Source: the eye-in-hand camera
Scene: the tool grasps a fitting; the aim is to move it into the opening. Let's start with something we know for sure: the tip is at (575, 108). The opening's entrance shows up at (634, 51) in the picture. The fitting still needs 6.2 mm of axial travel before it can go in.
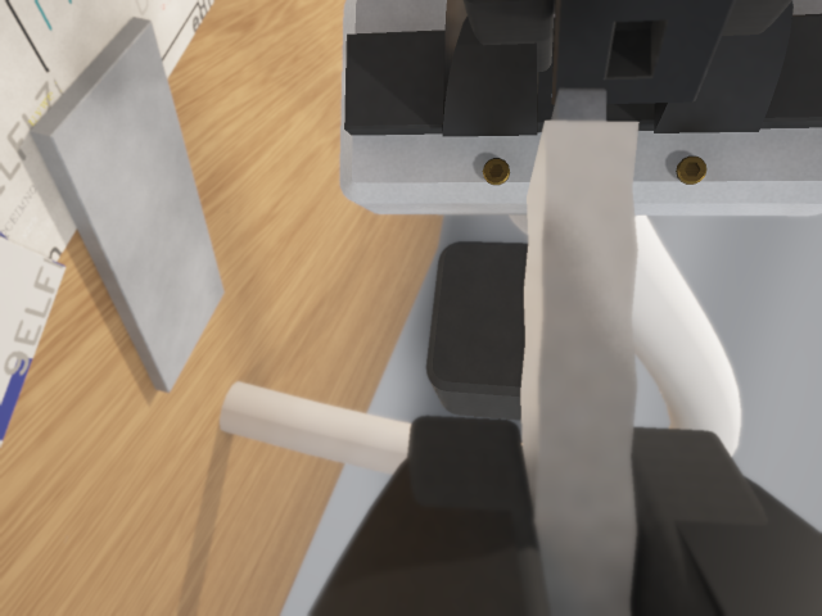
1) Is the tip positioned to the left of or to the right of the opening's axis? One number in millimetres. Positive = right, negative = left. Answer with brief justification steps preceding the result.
Tip at (575, 108), opening at (634, 51)
Gap along the axis ≈ 6.2 mm
Pushed straight in, it lands at (576, 52)
Its miss has a component of 58.3 px left
Scale that way ≈ 10.59 px/mm
Offset = 58.3 / 10.59 = 5.5 mm
Answer: -5.5

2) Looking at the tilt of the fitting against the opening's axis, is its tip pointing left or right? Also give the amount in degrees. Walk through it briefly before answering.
Tip at (575, 108)
30 mm back along its center line: (569, 422)
If it were straight, that would be at (570, 420)
The difference has a component of 2.5 px left
At about 11.62 px/mm, that's 2.5 / 11.62 = 0.2 mm
Its back end leans asin(0.2 / 30) = 0° that way
Answer: 0 degrees

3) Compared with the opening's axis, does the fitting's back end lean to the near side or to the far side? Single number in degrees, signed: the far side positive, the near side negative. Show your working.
If it were straight, the fitting would be seen about 60° from end-on
It's seen about 65° from end-on
Its back end leans 65 - 60 = 5° to the far side, so its tip points to the near side
Answer: 5

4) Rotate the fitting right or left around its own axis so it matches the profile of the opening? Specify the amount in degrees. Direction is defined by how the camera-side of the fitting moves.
left, 5 degrees
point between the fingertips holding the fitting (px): (557, 480)
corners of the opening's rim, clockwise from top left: (615, 23), (667, 20), (651, 77), (605, 78)
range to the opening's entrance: 7.7 cm
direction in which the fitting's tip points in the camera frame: [0.05, -0.99, 0.16]
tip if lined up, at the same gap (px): (634, 108)
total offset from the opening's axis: 5.6 mm
